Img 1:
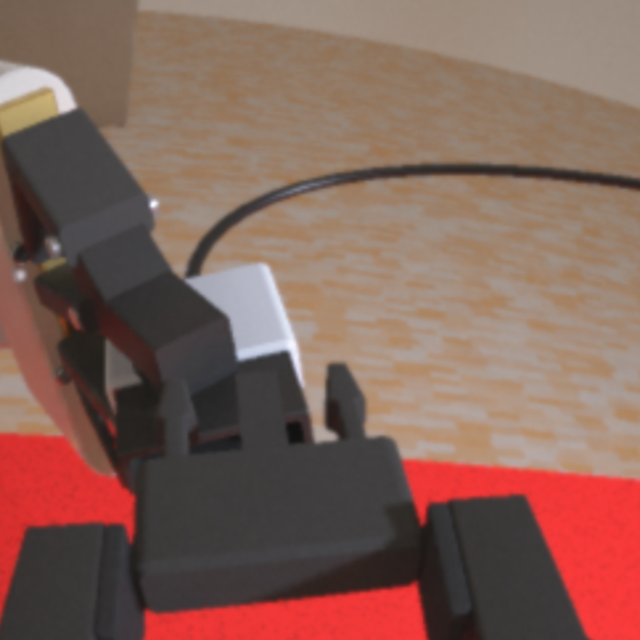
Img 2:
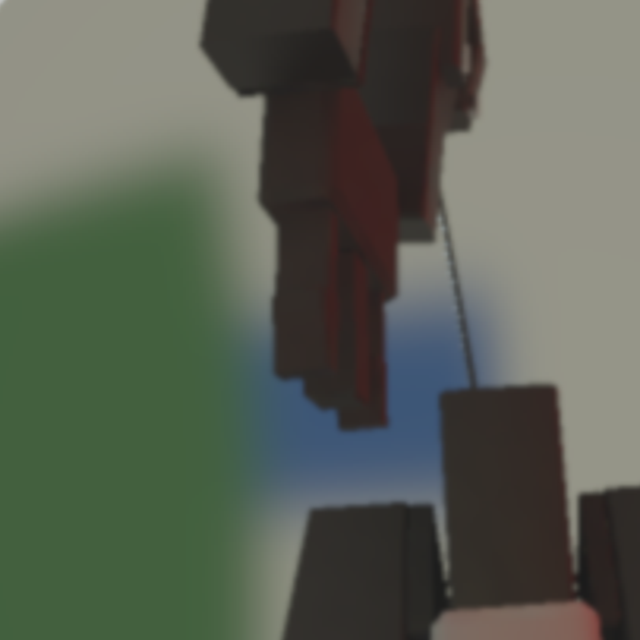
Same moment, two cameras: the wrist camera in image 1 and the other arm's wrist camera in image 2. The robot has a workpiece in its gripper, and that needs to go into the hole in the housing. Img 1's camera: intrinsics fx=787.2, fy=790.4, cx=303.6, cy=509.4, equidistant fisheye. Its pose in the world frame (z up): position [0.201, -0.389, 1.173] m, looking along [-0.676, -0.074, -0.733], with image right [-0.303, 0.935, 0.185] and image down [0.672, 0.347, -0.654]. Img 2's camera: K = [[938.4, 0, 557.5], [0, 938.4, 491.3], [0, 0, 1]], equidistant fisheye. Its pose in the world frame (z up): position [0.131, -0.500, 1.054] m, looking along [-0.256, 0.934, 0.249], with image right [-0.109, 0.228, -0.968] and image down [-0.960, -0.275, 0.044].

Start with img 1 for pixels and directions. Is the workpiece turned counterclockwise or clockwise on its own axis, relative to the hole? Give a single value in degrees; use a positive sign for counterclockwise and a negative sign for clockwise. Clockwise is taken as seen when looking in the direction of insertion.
-5.4

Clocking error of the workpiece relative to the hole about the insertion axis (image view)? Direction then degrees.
CW 5.4 deg

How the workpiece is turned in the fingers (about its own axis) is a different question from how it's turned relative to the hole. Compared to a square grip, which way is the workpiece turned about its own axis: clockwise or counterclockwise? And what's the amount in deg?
0.3° counterclockwise

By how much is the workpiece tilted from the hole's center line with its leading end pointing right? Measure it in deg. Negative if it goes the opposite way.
4.5

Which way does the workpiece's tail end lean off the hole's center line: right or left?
left

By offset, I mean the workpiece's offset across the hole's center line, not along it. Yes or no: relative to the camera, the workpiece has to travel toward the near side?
No

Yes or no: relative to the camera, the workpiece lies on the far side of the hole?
No
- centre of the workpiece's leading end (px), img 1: [256, 387]
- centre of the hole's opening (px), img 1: [217, 454]
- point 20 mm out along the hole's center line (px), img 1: [234, 542]
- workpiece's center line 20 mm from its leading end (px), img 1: [269, 484]
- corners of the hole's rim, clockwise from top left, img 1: [127, 460], [301, 419], [306, 450], [137, 489]
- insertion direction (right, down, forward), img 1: [-0.20, -0.69, 0.70]
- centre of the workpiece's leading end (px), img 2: [337, 403]
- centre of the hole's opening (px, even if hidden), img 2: [501, 443]
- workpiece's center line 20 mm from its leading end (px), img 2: [336, 238]
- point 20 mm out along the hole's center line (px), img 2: [490, 262]
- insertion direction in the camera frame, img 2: [0.08, 0.97, -0.24]
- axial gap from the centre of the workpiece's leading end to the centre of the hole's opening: 8.4 mm
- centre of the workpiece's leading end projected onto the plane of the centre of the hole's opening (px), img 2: [338, 477]
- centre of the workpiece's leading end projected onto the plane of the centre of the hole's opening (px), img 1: [248, 355]
